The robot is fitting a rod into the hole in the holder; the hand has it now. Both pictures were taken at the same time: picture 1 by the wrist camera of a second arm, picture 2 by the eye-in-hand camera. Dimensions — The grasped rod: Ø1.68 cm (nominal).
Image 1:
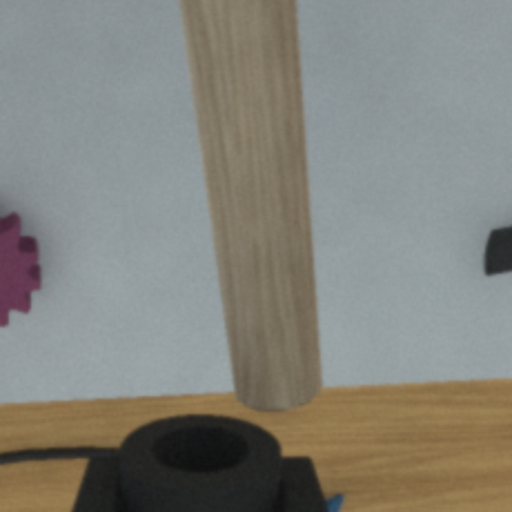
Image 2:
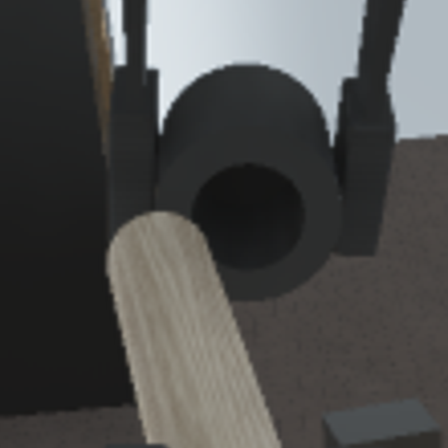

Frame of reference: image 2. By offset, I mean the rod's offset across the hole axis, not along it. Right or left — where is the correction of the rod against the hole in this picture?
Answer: Right
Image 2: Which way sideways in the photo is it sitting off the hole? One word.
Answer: left
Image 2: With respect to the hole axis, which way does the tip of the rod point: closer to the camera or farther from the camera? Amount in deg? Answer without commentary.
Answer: 1° farther
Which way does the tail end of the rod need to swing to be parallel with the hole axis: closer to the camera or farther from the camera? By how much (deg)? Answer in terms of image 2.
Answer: 1° farther
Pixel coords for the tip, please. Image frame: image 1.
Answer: (278, 394)
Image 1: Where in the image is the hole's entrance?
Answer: (200, 448)
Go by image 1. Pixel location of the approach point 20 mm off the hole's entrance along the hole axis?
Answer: (201, 350)
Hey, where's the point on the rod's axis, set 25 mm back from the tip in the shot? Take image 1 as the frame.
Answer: (265, 263)
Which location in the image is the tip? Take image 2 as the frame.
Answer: (157, 257)
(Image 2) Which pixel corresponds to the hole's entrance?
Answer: (247, 218)
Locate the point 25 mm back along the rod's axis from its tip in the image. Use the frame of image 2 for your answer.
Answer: (179, 332)
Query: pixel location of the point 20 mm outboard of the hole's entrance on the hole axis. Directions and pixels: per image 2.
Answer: (251, 275)
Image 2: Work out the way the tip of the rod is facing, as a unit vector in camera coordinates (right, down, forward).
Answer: [-0.16, -0.63, 0.76]
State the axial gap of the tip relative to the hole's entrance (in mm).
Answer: 10
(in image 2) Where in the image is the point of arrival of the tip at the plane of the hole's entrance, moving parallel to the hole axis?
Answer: (158, 228)
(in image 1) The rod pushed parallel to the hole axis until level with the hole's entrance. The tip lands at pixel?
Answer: (275, 442)
